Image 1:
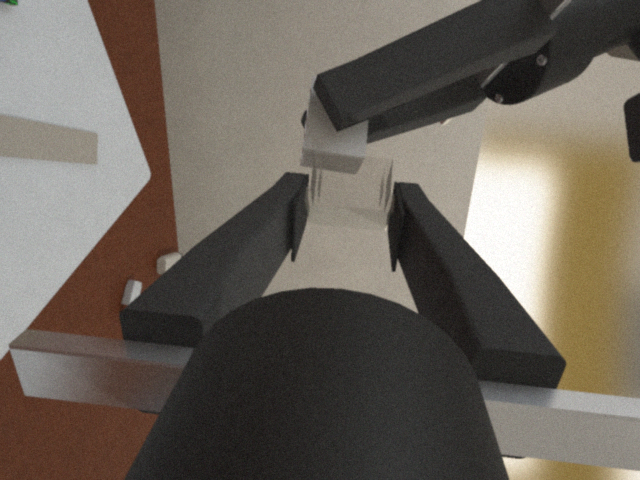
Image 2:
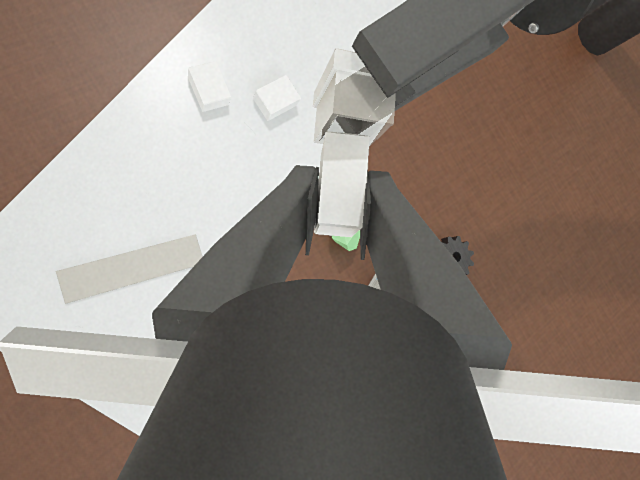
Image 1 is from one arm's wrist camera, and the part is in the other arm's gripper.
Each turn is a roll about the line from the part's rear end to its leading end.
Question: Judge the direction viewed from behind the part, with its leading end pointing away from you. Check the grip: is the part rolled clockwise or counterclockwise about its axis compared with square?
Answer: Clockwise

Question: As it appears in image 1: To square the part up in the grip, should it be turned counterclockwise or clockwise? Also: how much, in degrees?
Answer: Clockwise, 5°

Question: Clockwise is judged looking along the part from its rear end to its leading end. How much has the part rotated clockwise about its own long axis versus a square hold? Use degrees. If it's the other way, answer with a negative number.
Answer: 5

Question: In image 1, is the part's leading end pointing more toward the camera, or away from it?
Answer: Toward

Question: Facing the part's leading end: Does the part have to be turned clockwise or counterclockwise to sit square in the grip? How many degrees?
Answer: Clockwise, 5°
